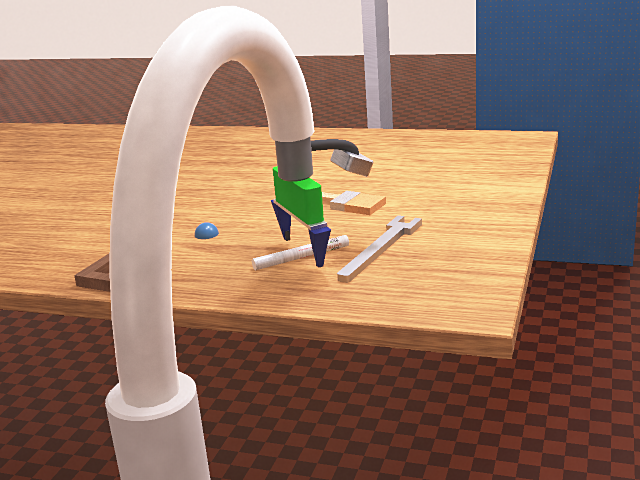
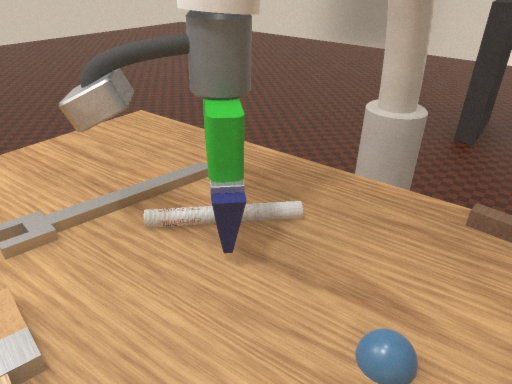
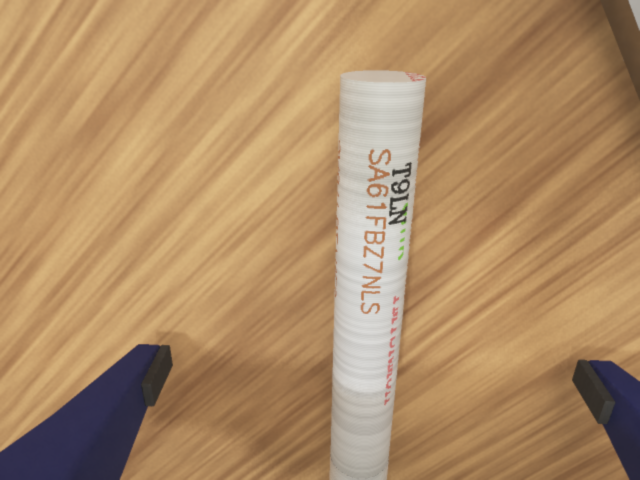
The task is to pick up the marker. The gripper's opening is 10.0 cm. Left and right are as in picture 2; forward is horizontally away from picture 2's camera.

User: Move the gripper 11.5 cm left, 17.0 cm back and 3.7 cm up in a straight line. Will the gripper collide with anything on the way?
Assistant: No.
